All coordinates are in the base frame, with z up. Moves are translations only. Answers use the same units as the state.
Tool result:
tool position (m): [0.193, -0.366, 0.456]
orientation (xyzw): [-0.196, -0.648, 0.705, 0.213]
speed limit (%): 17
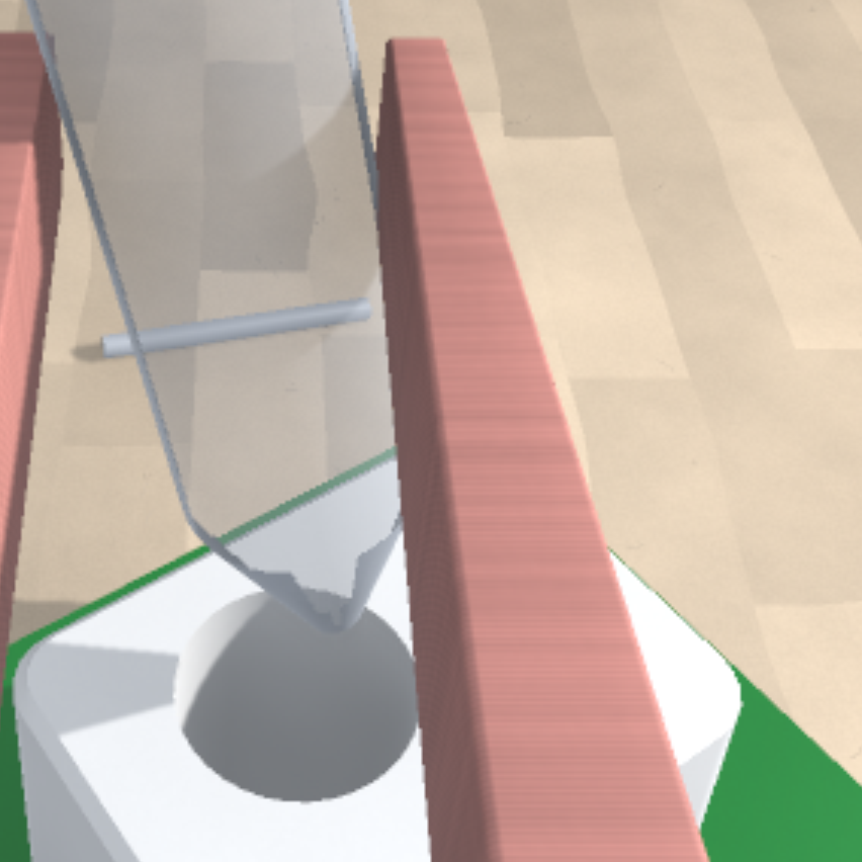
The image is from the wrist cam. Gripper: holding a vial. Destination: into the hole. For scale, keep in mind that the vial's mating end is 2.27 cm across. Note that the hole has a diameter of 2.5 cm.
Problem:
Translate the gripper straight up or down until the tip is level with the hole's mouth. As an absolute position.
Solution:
[0.193, -0.366, 0.447]

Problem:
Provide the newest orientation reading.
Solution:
[-0.196, -0.648, 0.705, 0.213]

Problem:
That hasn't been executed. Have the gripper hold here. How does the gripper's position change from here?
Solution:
[0.000, 0.000, 0.000]
